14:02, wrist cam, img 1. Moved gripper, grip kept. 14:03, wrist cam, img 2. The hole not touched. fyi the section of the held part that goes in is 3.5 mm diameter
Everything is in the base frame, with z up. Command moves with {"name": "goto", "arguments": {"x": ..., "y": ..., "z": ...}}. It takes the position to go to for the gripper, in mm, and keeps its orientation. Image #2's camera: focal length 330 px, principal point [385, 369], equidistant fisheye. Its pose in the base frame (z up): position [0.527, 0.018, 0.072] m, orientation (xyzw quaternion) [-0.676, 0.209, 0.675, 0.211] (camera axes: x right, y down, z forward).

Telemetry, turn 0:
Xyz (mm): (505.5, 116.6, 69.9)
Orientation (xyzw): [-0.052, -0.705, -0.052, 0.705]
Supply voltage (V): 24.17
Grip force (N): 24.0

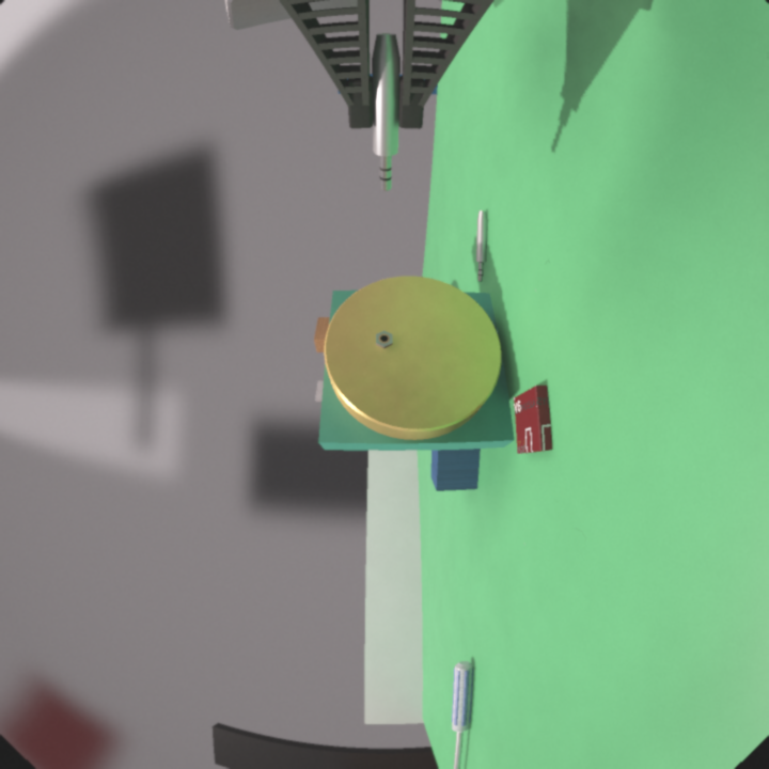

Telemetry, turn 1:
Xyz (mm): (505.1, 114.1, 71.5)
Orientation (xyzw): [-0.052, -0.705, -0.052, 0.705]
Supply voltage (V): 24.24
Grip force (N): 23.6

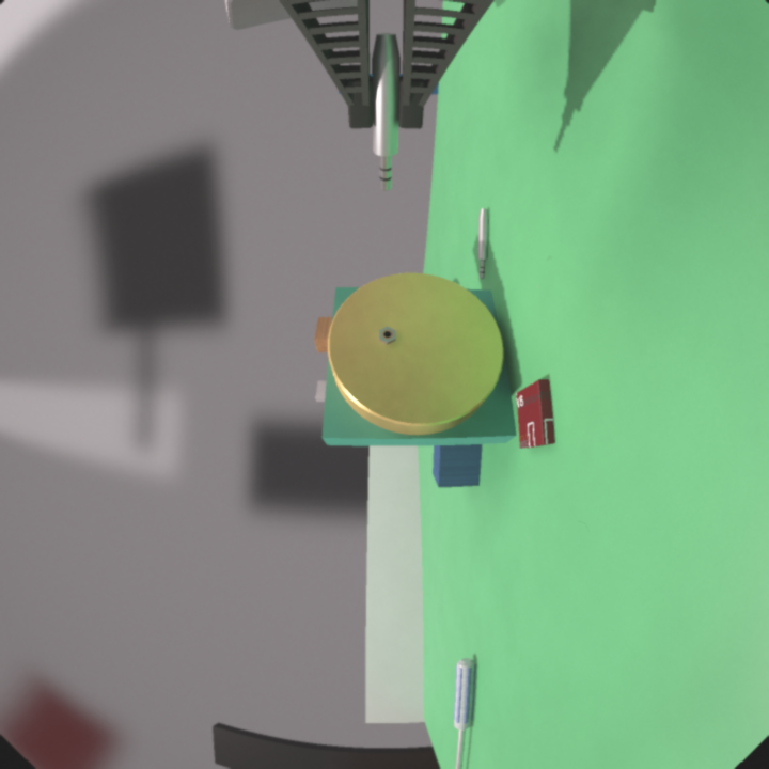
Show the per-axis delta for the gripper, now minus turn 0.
(-0.4, -2.5, 1.6)
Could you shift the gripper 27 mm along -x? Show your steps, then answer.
Now at (505.1, 114.1, 71.5)
Move by (-27.0, 0.0, 0.0)
x: 505.1 - 27.0 = 478.1
y: 114.1 + 0.0 = 114.1
z: 71.5 + 0.0 = 71.5
=> {"name": "goto", "arguments": {"x": 478.1, "y": 114.1, "z": 71.5}}
